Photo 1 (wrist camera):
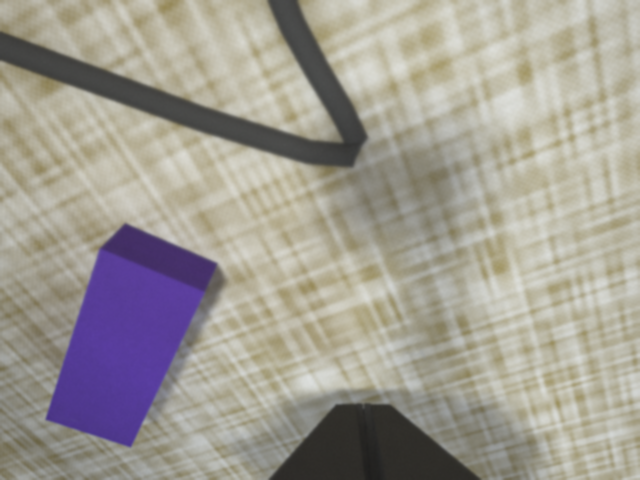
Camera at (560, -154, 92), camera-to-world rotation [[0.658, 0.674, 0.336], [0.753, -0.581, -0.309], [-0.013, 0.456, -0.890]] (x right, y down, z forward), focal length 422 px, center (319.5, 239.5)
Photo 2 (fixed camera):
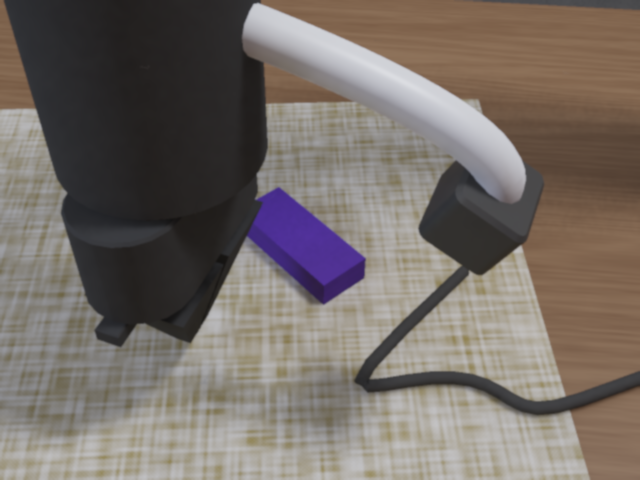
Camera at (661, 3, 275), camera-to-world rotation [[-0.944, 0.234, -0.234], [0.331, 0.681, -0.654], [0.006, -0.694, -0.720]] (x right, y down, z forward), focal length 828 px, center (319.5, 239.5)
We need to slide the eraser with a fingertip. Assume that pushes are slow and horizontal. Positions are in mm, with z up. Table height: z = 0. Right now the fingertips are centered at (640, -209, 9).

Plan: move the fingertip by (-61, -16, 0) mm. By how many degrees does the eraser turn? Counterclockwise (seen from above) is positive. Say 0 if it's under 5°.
30

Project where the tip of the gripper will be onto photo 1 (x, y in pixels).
(154, 304)
